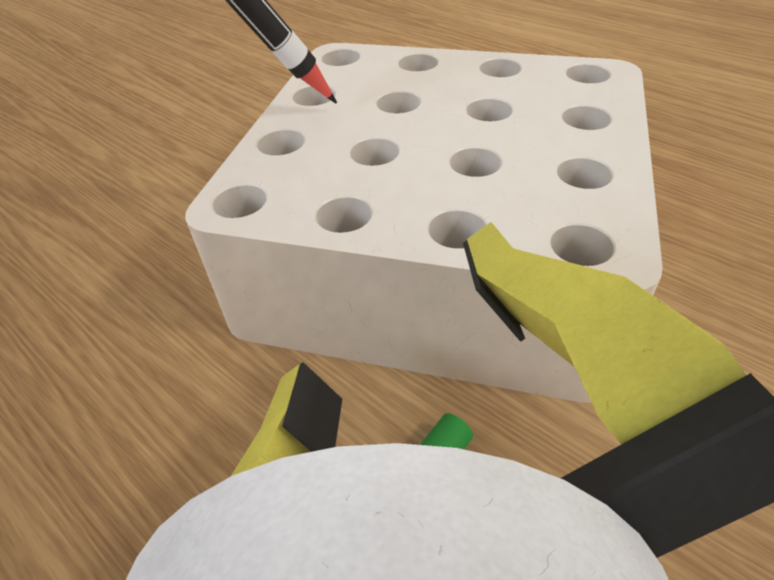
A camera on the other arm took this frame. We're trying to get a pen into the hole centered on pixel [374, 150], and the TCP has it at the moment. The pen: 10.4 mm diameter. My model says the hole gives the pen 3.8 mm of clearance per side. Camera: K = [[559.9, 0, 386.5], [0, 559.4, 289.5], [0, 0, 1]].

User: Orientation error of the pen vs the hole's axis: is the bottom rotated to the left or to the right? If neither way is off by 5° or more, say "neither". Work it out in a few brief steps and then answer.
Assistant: Bottom at x=336, y=102
30 mm back along its center line: x=285, y=45
If it were straight, that would be at x=326, y=25
The difference has a component of 42.8 px to the left
At about 2.78 px/mm, that's 42.8 / 2.78 = 15.4 mm
Its top leans asin(15.4 / 30) = 31° that way, so its bottom points to the right
=> Right
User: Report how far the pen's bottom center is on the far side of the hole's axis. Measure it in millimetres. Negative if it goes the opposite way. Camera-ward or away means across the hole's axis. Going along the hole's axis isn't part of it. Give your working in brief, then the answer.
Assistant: Bottom at x=336, y=102, hole at x=374, y=150
Gap along the axis ≈ 4.1 mm
Pushed straight in, it lands at x=337, y=112
Its miss has a component of 41.7 px further from the camera
Scale that way ≈ 1.36 px/mm
Offset = 41.7 / 1.36 = 30.7 mm
=> 30.7
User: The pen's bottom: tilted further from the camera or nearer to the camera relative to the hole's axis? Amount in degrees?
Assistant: Further, 7°
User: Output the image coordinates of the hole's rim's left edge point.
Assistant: x=349, y=153
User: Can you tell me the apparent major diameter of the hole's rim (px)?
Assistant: 49 px
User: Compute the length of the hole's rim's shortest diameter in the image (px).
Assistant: 27 px
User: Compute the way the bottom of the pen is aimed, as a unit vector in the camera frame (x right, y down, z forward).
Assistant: [0.54, 0.46, 0.71]
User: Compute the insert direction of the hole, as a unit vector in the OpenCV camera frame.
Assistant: [0.05, 0.69, 0.72]
